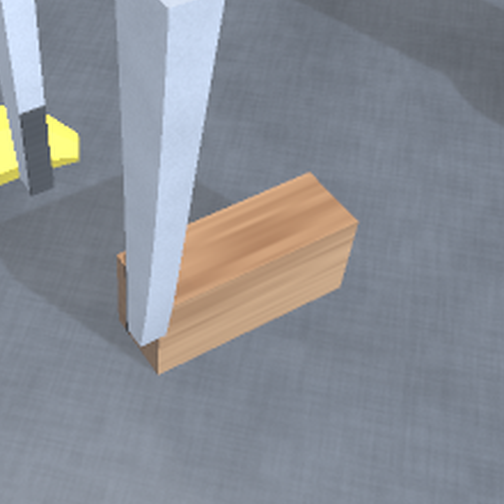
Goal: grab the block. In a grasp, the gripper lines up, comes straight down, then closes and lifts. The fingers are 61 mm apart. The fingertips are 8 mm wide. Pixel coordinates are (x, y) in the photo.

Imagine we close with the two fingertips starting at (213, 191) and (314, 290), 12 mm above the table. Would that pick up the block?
Yes
